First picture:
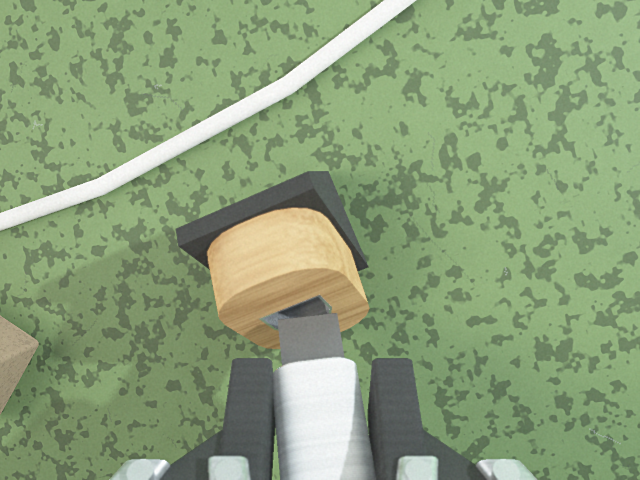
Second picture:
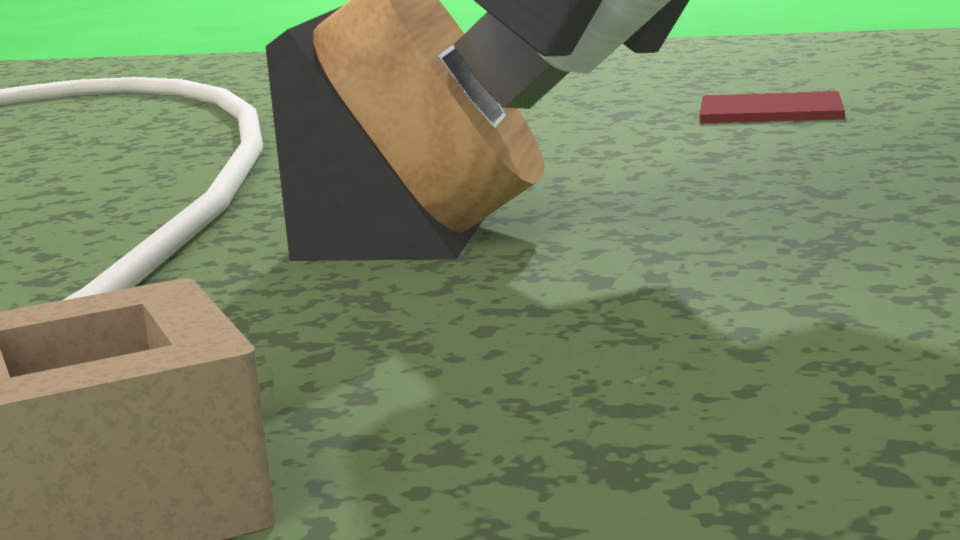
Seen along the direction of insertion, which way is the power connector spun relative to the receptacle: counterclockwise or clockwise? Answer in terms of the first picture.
It's spun clockwise.
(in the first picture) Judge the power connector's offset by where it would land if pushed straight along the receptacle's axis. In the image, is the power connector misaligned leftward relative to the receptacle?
No
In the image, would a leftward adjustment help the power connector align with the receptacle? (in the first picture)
Yes
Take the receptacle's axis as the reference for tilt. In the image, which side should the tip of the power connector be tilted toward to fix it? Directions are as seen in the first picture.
Left
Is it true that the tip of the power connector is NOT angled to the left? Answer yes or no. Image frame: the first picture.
yes
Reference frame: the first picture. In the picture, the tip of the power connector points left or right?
right
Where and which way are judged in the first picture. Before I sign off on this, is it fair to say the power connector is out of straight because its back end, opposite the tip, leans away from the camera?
No
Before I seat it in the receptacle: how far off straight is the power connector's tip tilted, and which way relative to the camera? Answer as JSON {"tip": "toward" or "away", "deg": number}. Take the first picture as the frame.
{"tip": "away", "deg": 6}
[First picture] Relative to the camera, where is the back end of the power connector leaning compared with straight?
Toward the camera
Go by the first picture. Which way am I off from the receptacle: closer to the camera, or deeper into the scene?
Deeper into the scene.
